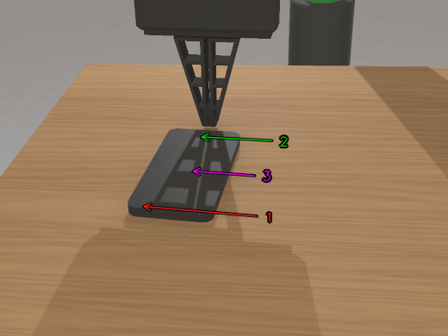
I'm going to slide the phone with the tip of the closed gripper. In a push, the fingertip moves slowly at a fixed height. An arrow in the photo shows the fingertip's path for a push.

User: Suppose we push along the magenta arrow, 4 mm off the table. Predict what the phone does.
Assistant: It slides along with almost no turn.
